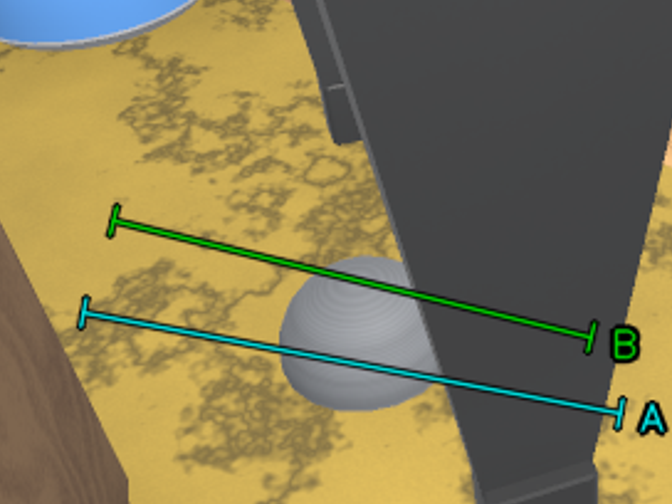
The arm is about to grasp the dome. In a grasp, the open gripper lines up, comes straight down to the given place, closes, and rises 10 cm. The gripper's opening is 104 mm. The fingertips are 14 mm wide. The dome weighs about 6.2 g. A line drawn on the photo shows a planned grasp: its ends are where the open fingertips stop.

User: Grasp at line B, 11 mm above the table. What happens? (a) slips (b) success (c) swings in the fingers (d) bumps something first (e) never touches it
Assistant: a
